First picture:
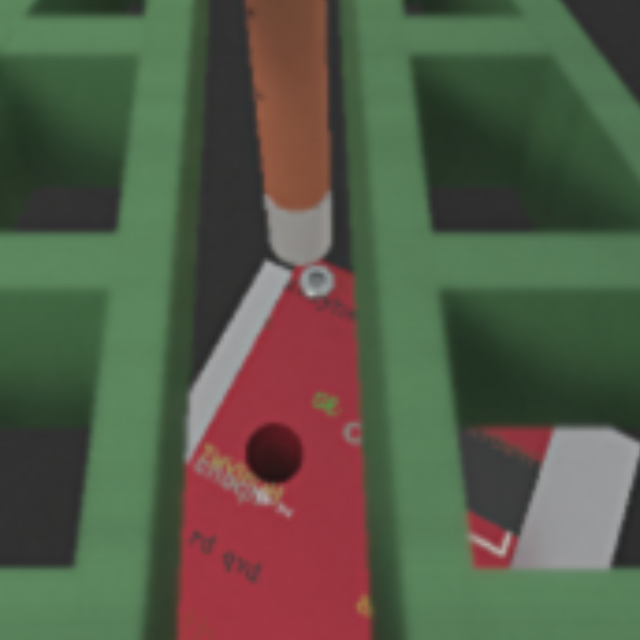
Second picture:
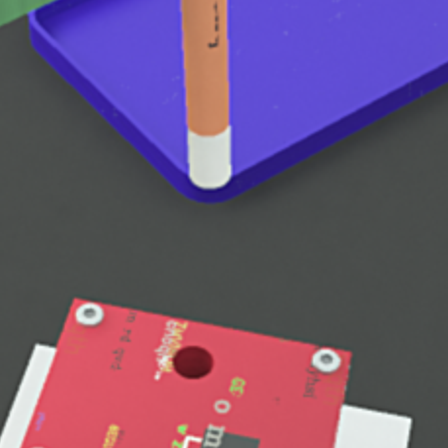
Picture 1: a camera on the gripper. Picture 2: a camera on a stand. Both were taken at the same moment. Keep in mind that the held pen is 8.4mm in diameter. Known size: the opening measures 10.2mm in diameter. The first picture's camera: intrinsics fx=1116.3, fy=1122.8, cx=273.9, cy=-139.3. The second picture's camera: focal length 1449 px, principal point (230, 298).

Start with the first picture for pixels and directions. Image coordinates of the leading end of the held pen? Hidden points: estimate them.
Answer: (300, 239)
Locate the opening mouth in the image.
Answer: (274, 453)
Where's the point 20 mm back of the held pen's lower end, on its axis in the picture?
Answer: (295, 159)
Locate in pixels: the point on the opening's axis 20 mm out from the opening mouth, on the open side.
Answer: (274, 402)
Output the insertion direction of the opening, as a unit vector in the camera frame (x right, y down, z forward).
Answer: [0.00, 0.76, 0.65]
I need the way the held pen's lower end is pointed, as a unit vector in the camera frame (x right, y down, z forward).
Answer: [0.05, 0.73, 0.69]
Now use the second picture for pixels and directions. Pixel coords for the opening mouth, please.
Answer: (193, 362)
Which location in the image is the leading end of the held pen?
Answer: (210, 177)
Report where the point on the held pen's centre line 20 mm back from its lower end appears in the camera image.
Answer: (207, 102)
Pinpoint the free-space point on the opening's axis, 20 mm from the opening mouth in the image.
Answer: (194, 309)
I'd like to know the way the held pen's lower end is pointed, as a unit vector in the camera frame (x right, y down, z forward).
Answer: [0.02, 0.67, 0.75]
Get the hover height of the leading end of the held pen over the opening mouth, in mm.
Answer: 66.8
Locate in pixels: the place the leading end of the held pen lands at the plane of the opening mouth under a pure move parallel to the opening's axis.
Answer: (202, 373)
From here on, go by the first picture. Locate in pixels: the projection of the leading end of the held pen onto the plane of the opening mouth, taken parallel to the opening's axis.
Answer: (295, 445)
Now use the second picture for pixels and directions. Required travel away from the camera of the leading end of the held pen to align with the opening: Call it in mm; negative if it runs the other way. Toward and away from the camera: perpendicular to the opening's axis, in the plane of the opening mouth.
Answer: +3.1
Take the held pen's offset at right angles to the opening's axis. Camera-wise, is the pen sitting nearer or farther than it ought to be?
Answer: nearer
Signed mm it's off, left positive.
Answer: -2.3 mm
